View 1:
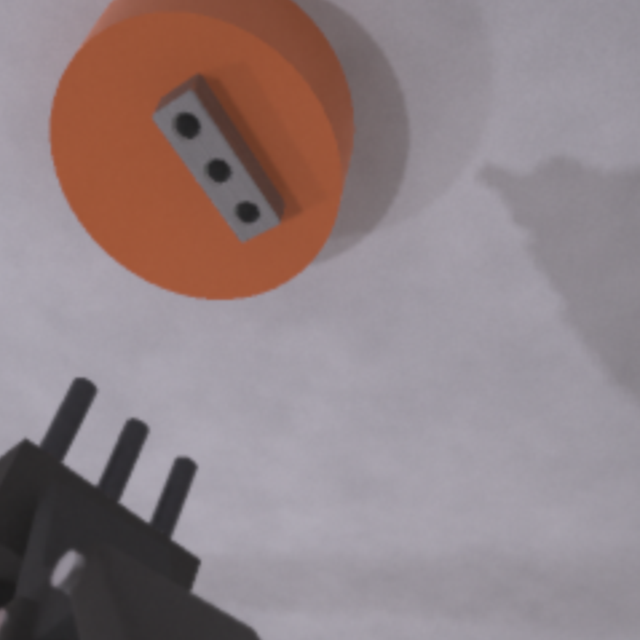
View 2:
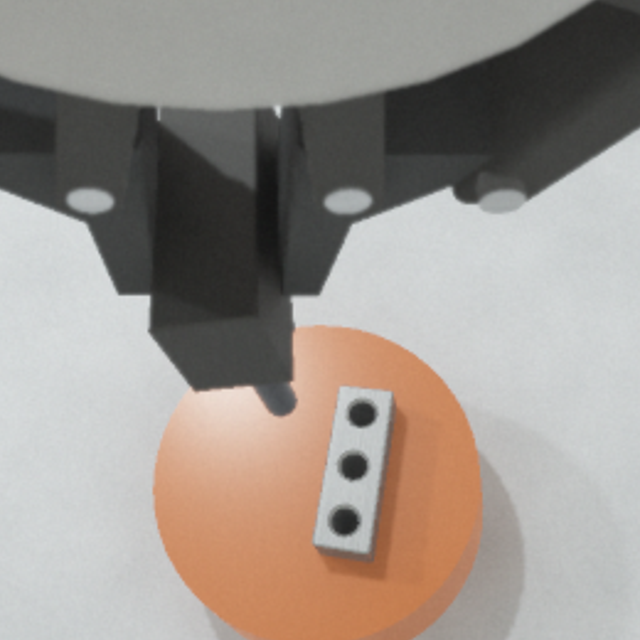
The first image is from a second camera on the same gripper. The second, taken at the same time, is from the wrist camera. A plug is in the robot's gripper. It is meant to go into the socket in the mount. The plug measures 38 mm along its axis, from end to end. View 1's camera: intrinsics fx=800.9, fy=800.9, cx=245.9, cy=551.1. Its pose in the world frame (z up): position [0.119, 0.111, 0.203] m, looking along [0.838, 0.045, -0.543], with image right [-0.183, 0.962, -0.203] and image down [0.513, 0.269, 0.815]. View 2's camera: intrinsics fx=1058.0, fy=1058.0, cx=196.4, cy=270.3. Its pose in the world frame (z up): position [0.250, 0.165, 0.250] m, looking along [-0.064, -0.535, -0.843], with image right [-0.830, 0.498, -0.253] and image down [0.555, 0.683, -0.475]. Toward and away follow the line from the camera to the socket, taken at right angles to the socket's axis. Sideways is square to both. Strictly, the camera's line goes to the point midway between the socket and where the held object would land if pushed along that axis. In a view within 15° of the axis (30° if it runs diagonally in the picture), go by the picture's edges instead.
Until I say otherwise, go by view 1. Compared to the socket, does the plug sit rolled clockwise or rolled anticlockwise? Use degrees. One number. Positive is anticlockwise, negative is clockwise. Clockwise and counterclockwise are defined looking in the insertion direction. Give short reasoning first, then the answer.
Across its leading end, its midline runs from (75, 379) to (194, 470)
Matched to the socket, that would run from (84, 373) to (184, 474)
So it's rolled about 12° anticlockwise
Answer: 12
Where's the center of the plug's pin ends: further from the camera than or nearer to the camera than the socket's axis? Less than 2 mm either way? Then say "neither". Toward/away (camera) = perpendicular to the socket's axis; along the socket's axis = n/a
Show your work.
View 1: leading end at (137, 427), socket at (218, 173)
View 2: leading end at (280, 328), socket at (353, 465)
Let g be the gap along the axis, d the offset away from view 1's camera, and s the offset to the right in view 1
s ≈ 3.3 mm
In view 1 it looks 45.0 mm out along the axis: 0.55 g + 0.83 d - 0.01 s = 45.0
In view 2 it looks -2.5 mm across the axis (right is positive): -1.0 d + 0.07 s = -2.5
Solving: g = 77.8 mm, d = 2.7 mm
Answer: further
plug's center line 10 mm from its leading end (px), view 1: (119, 468)
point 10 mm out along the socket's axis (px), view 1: (208, 197)
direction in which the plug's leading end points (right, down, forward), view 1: [0.26, -0.82, 0.52]
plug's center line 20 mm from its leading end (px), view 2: (244, 262)
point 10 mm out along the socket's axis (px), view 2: (347, 449)
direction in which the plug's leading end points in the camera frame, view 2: [0.30, 0.49, 0.82]
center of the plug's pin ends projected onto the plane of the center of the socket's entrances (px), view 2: (348, 484)
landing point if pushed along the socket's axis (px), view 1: (227, 189)
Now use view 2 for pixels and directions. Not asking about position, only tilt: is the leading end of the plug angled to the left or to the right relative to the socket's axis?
right
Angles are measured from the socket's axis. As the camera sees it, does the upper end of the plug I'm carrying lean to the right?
No
